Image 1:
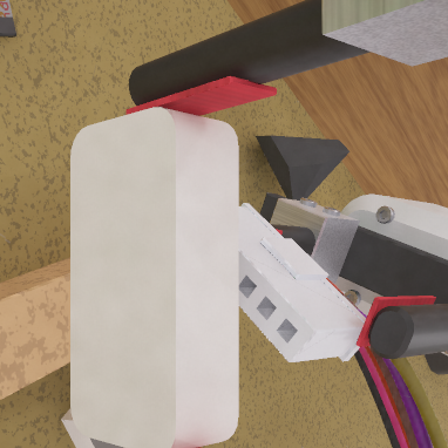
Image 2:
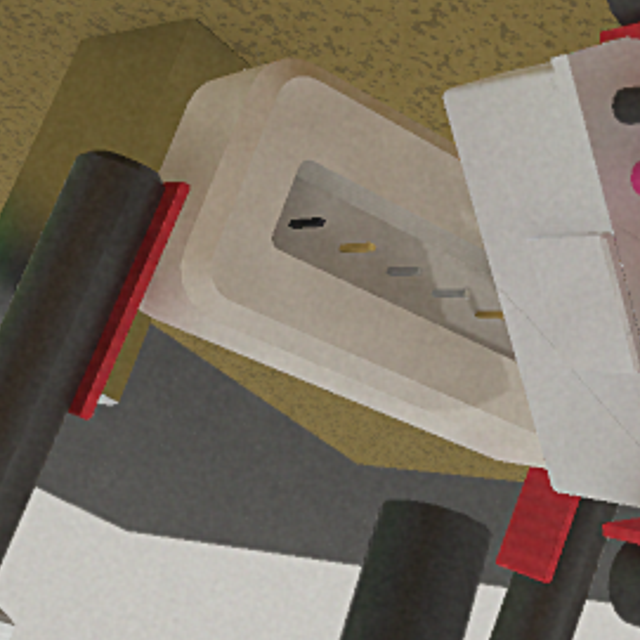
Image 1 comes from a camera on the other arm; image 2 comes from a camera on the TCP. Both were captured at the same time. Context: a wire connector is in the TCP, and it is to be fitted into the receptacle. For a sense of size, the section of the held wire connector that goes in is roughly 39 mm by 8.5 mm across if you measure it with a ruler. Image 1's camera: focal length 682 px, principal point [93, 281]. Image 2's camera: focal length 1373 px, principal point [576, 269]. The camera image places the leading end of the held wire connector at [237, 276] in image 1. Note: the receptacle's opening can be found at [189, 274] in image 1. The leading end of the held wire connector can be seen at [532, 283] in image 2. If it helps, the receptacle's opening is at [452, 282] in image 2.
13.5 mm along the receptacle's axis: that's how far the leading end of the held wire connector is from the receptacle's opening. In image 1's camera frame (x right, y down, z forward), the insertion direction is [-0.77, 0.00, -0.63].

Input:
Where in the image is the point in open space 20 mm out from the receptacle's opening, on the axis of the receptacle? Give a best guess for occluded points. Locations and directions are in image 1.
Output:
[257, 275]

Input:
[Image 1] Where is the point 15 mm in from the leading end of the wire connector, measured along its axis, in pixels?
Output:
[283, 276]

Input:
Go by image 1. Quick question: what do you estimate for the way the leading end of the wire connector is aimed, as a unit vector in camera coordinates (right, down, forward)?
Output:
[-0.77, 0.00, -0.63]

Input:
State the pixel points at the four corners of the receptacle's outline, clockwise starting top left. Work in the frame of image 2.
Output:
[303, 155], [606, 313], [581, 392], [268, 245]

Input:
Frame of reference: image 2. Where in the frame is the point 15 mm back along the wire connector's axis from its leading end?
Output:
[637, 283]

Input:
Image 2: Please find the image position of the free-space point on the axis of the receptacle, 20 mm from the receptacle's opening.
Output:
[573, 281]

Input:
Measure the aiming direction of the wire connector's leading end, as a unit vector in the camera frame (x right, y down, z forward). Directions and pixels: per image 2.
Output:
[-0.62, 0.01, 0.79]

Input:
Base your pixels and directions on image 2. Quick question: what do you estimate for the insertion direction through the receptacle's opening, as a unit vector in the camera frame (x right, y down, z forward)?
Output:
[-0.62, 0.01, 0.79]

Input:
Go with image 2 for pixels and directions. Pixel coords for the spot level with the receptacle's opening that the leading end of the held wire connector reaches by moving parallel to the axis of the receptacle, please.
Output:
[453, 284]

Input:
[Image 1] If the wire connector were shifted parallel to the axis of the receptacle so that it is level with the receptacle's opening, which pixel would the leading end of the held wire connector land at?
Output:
[190, 276]

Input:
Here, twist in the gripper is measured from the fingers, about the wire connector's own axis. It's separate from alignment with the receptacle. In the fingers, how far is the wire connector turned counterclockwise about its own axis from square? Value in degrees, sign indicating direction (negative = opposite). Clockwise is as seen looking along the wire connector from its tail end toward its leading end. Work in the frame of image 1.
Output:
18

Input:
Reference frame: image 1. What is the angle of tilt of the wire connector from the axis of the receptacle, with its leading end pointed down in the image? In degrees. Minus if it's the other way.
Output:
0

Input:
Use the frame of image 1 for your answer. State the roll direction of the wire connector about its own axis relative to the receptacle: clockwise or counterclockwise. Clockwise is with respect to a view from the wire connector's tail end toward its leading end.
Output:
clockwise
